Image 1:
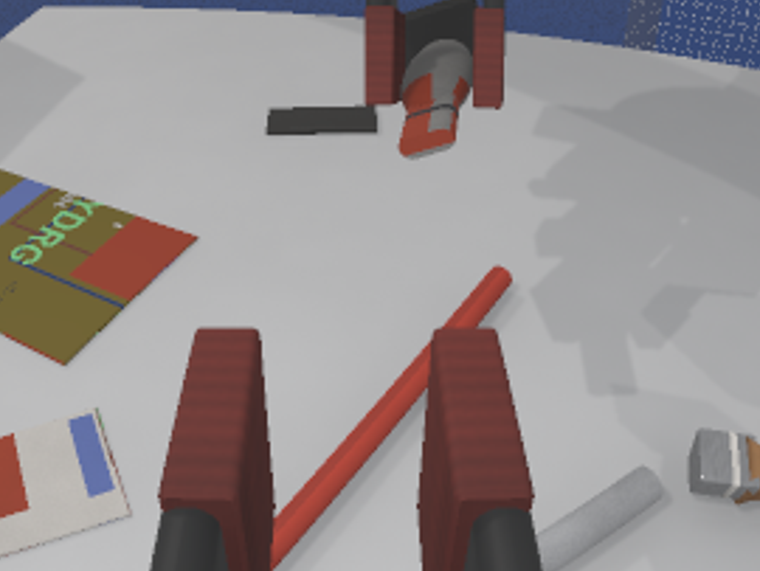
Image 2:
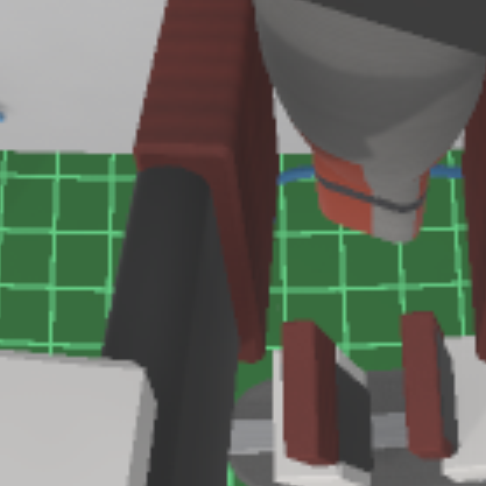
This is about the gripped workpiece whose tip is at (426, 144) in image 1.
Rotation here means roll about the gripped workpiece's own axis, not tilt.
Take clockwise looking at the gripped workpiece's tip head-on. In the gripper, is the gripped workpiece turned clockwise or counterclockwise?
counterclockwise
